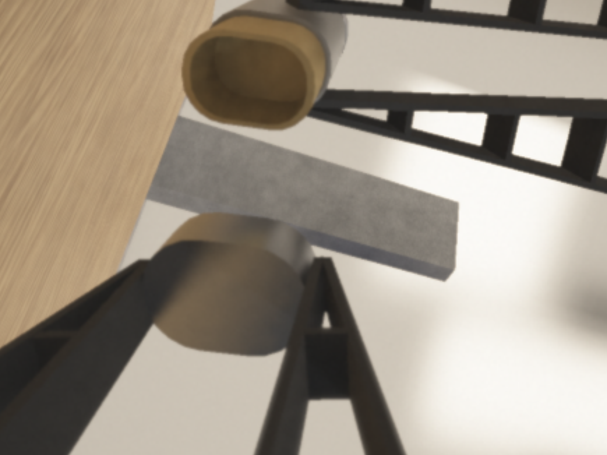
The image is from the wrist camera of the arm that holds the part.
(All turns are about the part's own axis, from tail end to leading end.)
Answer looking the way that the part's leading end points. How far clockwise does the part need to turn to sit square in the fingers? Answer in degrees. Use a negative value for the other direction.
-6.7
